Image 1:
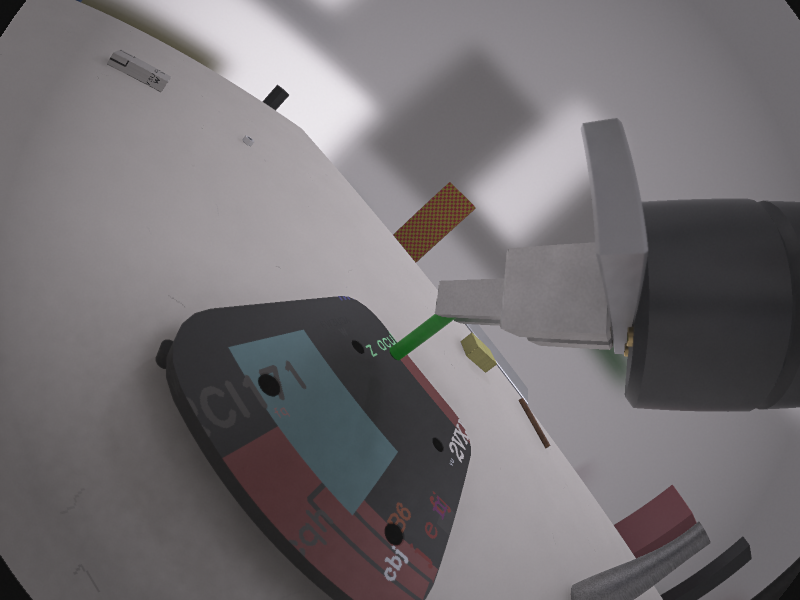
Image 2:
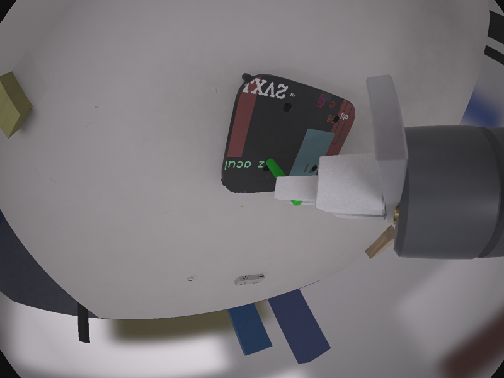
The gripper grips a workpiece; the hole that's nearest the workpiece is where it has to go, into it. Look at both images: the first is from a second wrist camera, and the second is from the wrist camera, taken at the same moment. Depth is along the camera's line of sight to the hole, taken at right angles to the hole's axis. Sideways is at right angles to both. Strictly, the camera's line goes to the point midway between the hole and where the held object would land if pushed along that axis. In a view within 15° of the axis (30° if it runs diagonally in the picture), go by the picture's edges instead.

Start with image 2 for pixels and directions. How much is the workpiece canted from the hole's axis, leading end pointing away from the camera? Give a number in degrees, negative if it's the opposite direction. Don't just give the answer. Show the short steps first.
If it were straight, the workpiece would be seen about 43° from end-on
It's seen about 39° from end-on
Its rear end leans 43 - 39 = 4° closer to the camera, so its leading end points farther from the camera
So: 4
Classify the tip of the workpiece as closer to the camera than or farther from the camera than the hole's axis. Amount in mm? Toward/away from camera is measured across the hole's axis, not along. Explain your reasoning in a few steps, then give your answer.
Image 2: leading end at [269, 161], hole at [267, 168]
Image 1: leading end at [393, 355], hole at [358, 346]
Let g be the gap along the axis, d the offset away from image 2's camera, and s the offset to the right in image 2
s ≈ 4.4 mm
In image 2 it looks -3.1 mm out along the axis: 0.7 g + 0.71 d - 0.01 s = -3.1
In image 1 it looks 8.2 mm out along the axis: 0.88 g - 0.29 d - 0.38 s = 8.2
Solving: g = 7.4 mm, d = -11.6 mm
So: closer, 11.6 mm
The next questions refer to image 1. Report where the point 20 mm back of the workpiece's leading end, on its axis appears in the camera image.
[432, 326]
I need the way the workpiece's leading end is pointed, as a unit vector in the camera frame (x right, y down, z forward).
[-0.76, 0.61, 0.22]
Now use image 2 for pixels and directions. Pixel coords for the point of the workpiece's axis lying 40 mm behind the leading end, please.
[294, 197]
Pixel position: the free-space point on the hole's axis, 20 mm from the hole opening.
[278, 184]
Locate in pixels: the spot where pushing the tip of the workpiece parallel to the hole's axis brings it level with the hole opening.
[265, 156]
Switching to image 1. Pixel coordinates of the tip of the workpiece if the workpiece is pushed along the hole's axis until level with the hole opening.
[380, 365]
